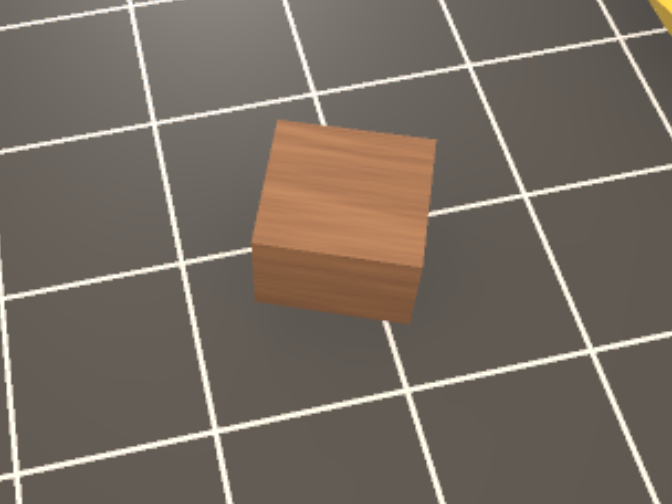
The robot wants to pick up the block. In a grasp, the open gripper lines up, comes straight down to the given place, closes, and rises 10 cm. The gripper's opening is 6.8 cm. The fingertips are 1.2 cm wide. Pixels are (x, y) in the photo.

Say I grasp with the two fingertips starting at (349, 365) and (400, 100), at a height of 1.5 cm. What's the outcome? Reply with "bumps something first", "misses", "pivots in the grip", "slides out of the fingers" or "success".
success
